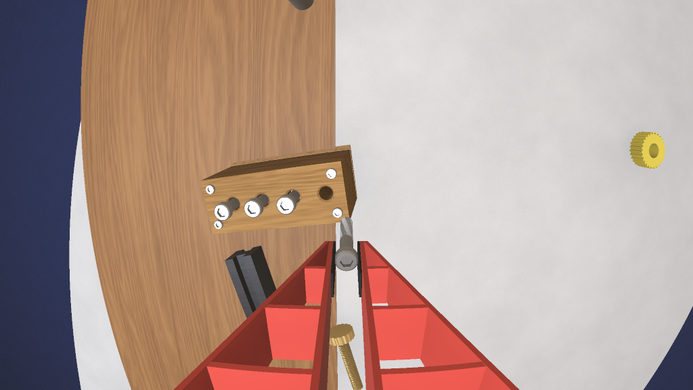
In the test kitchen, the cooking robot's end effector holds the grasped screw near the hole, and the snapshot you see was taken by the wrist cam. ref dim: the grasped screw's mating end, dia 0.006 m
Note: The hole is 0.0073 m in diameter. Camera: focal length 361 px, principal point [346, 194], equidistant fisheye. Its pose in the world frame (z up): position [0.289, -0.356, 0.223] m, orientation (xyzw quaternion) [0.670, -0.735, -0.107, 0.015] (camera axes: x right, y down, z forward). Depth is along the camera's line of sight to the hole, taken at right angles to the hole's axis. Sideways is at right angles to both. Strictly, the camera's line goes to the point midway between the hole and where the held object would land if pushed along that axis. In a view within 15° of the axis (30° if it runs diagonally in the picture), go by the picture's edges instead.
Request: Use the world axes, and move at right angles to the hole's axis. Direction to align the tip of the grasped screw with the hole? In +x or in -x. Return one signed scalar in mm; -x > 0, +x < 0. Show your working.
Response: Move right ≈ -15.5 mm, along [-0.52, -0.85, -0.04]
Move away from the camera ≈ -6.5 mm, along [-0.85, 0.52, -0.07]
x: -15.5 × -0.52 + -6.5 × -0.85 = 13.6 mm
=> -13.6
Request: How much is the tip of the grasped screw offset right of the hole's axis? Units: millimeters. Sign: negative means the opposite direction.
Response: 15.5
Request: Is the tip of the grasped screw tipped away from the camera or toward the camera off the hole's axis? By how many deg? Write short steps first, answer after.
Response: Tip at [346, 222]
30 mm back along its center line: [346, 249]
If it were straight, that would be at [338, 245]
The difference has a component of 0.2 px away from the camera
At about 2.18 px/mm, that's 0.2 / 2.18 = 0.1 mm
Its rear end leans asin(0.1 / 30) = 0° that way
=> 0°
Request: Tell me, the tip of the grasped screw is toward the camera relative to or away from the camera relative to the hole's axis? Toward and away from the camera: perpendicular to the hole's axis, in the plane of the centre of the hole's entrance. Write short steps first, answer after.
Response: Tip at [346, 222], hole at [325, 193]
Gap along the axis ≈ 7.0 mm
Pushed straight in, it lands at [348, 217]
Its miss has a component of 12.0 px away from the camera
Scale that way ≈ 1.86 px/mm
Offset = 12.0 / 1.86 = 6.5 mm
=> Away
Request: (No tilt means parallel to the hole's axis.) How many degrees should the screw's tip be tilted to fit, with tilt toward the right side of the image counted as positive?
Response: 7°
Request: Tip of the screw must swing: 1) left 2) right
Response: 2
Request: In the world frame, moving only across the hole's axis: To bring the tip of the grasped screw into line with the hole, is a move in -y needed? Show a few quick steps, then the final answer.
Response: Move right ≈ -15.5 mm, along [-0.52, -0.85, -0.04]
Move away from the camera ≈ -6.5 mm, along [-0.85, 0.52, -0.07]
y: -15.5 × -0.85 + -6.5 × 0.52 = 9.8 mm
=> No
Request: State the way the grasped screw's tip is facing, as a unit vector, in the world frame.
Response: [0.15, 0.11, -0.98]
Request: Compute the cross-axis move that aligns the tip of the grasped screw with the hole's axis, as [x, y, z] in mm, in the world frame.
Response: [13.5, 9.9, 1.1]
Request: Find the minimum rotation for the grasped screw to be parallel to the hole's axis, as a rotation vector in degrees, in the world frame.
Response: [-6, 4, 0]
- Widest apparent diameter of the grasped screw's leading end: 12 px
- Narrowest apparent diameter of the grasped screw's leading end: 11 px
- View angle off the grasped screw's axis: 22°
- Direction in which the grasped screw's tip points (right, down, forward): [0.00, -0.31, 0.95]
